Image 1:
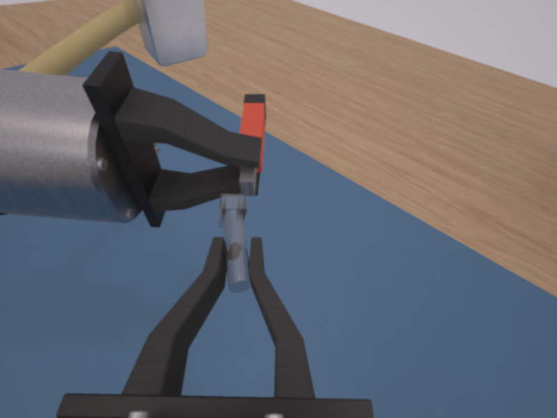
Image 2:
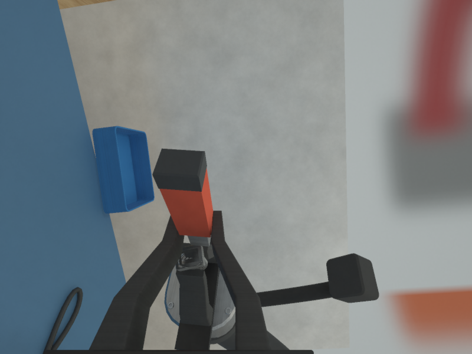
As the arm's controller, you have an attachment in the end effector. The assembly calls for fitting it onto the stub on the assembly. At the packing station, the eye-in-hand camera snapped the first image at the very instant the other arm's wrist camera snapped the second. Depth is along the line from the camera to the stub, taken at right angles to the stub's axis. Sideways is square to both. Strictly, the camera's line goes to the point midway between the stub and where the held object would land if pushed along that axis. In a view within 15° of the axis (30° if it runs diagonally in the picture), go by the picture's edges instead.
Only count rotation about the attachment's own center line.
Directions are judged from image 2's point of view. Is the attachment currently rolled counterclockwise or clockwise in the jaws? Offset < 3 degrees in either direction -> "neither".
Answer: Counterclockwise
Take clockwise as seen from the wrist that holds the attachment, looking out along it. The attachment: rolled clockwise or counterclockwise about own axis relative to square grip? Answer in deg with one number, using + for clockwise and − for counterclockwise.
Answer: 17
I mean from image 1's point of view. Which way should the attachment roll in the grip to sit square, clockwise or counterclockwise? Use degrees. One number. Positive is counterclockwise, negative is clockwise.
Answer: 17
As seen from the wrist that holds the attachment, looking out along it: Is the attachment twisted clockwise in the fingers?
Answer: Yes
